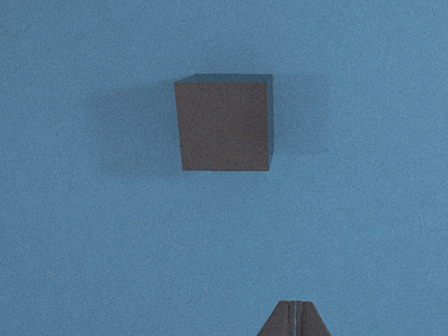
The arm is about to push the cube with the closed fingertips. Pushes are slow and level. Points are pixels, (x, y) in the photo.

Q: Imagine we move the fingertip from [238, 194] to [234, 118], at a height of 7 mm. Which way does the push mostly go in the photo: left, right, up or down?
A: up

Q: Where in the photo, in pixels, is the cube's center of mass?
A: [230, 119]

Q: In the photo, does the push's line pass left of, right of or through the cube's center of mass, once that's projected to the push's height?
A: Through it

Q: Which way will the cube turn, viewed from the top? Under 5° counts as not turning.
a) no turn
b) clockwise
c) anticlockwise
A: a
